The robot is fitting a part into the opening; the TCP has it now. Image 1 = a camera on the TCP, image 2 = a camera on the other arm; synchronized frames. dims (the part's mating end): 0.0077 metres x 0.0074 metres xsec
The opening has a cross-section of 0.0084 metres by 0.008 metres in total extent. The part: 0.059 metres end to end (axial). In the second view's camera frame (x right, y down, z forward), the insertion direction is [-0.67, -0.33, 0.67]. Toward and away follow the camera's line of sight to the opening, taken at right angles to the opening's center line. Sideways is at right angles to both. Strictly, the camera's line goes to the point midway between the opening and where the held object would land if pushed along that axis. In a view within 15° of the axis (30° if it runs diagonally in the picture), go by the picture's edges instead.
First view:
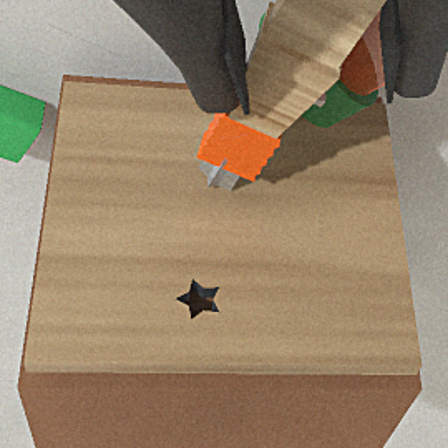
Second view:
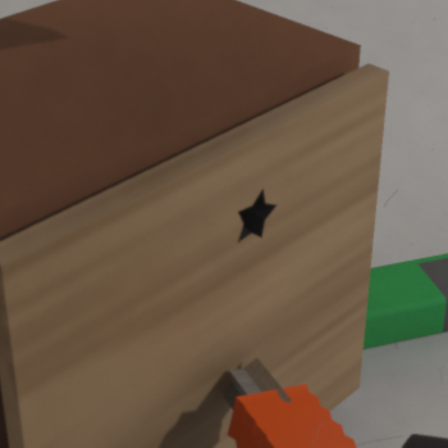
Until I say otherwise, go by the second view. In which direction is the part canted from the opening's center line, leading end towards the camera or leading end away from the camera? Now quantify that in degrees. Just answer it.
11° away

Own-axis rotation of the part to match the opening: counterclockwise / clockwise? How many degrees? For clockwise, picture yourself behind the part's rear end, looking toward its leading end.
12° counterclockwise

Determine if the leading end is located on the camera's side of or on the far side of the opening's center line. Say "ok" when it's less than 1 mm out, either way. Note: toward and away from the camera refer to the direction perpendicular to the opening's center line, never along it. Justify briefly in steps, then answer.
The second view: leading end at x=244, y=379, opening at x=255, y=217
The first view: leading end at x=216, y=176, opening at x=199, y=299
Let g be the gap along the axis, d the offset away from the second view's camera, and s the offset downward in the second view
s ≈ 20.2 mm
In the second view it looks 10.1 mm out along the axis: 0.83 g + 0.56 d - 0.05 s = 10.1
In the first view it looks 0.7 mm across the axis (right is positive): -0.72 d + 0.69 s = 0.7
Solving: g = 1.0 mm, d = 18.4 mm
=> far side

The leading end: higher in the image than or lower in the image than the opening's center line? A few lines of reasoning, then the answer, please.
Leading end at x=244, y=379, opening at x=255, y=217
Gap along the axis ≈ 1.2 mm
Pushed straight in, it lands at x=238, y=375
Its miss has a component of 141.4 px down in the image
Scale that way ≈ 7.0 px/mm
Offset = 141.4 / 7.0 = 20.2 mm
=> lower
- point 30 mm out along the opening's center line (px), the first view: x=210, y=204
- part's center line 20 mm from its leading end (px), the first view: x=256, y=115
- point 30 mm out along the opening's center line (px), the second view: x=441, y=322
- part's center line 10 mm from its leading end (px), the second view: x=279, y=424
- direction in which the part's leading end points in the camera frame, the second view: [-0.42, -0.41, 0.81]
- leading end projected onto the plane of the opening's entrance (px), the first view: x=216, y=179
